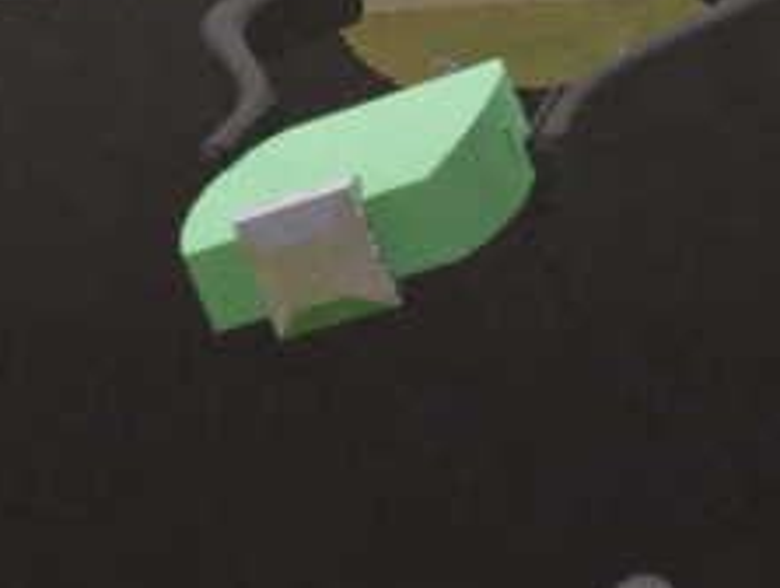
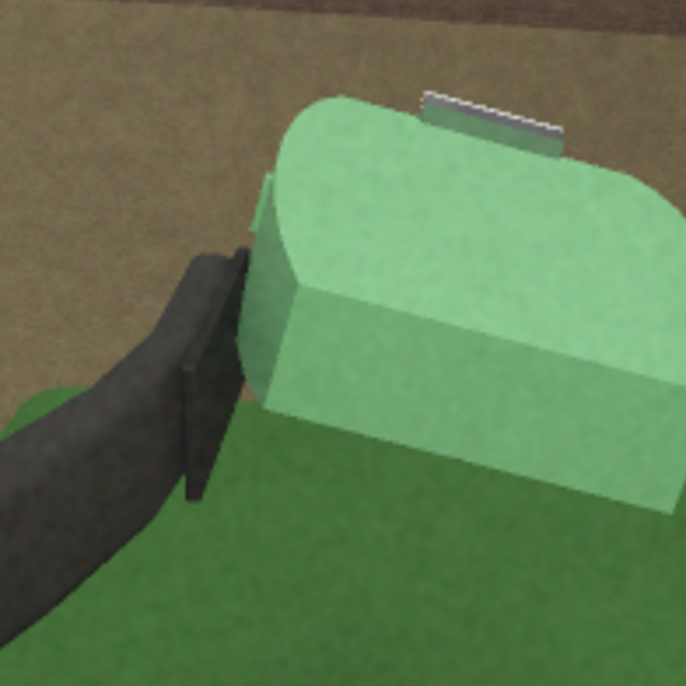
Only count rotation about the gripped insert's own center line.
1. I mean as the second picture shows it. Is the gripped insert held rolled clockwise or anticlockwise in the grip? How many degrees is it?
15.9° clockwise

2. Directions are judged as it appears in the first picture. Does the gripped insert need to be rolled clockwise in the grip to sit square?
yes

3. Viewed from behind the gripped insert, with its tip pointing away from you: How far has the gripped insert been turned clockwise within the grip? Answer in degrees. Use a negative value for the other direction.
15.9

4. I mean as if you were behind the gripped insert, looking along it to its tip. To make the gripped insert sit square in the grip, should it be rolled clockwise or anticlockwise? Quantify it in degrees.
15.9° anticlockwise
